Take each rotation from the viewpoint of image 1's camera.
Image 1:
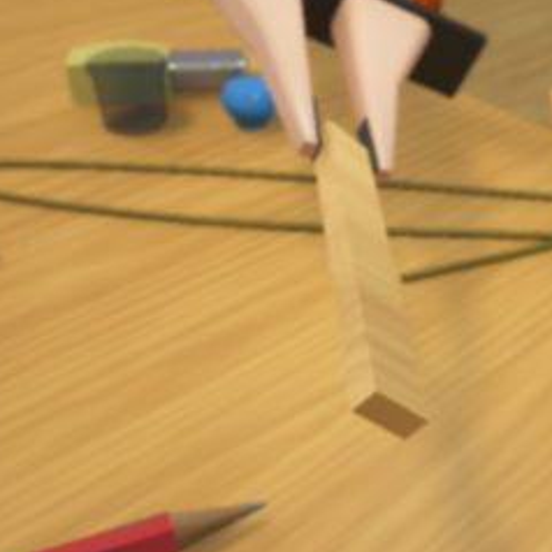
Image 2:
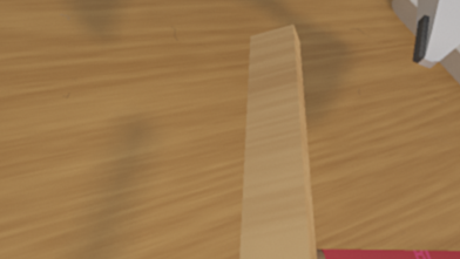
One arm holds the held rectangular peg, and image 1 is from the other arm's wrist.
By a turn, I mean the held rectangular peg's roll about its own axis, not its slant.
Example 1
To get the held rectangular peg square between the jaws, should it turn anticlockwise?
yes
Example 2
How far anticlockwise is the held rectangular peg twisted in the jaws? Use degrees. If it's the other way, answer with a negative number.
-17.0
